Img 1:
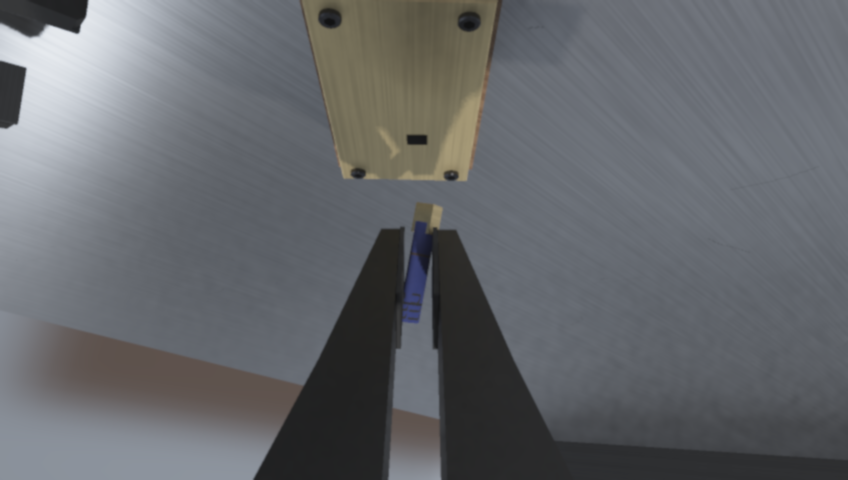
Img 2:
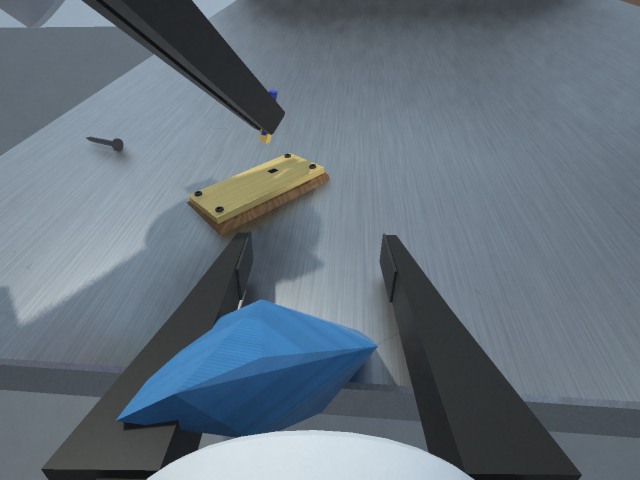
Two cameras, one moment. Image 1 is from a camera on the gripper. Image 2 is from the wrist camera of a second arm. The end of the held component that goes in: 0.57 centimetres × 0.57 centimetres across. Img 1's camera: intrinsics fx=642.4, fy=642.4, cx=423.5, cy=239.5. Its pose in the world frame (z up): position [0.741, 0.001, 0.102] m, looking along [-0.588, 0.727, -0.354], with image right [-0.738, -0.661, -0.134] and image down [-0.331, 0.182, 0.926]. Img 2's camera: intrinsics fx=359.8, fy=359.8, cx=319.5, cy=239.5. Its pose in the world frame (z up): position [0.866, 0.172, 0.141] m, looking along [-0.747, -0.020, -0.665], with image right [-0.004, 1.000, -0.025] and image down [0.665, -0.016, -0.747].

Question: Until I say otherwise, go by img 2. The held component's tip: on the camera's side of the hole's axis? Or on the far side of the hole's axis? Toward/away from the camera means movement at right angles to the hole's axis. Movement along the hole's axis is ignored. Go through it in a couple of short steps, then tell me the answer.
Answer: Img 2: tip at (264, 141), hole at (272, 170)
Img 1: tip at (429, 204), hole at (417, 139)
Let g be the gap along the axis, d the offset away from img 2's camera, and s the offset to the right in img 2
s ≈ -1.9 mm
In img 2 it looks 20.3 mm out along the axis: 0.91 g + 0.42 d = 20.3
In img 1 it looks 4.0 mm across the axis (right is positive): 0.87 d - 0.49 s = 4.0
Solving: g = 20.7 mm, d = 3.5 mm
Answer: far side
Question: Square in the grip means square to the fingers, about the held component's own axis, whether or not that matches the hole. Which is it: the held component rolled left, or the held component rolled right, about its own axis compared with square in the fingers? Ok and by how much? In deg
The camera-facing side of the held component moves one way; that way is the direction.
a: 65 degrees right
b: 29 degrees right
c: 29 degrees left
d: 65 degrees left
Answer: b
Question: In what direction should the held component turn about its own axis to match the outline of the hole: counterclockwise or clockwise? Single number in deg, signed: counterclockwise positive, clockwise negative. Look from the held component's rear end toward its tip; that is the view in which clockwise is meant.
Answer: -27
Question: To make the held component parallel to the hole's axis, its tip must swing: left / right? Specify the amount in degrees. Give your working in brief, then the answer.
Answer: Tip at (264, 141)
30 mm back along its center line: (272, 96)
If it were straight, that would be at (255, 96)
The difference has a component of 16.4 px right
At about 1.56 px/mm, that's 16.4 / 1.56 = 10.5 mm
Its rear end leans asin(10.5 / 30) = 20° that way, so its tip points left
Answer: 20 degrees right
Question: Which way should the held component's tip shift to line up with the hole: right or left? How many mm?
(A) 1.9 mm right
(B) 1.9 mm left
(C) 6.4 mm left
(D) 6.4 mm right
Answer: A
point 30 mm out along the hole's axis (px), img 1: (414, 234)
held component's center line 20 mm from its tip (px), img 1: (417, 274)
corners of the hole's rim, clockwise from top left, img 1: (406, 134), (427, 134), (427, 145), (406, 144)
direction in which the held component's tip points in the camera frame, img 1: [0.18, -0.98, 0.04]
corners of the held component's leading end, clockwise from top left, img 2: (258, 141), (262, 139), (269, 142), (265, 143)
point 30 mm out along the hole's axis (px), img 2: (264, 129)
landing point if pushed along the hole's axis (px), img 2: (269, 169)
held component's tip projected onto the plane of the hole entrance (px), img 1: (430, 140)
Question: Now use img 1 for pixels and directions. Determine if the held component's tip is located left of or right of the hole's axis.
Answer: right
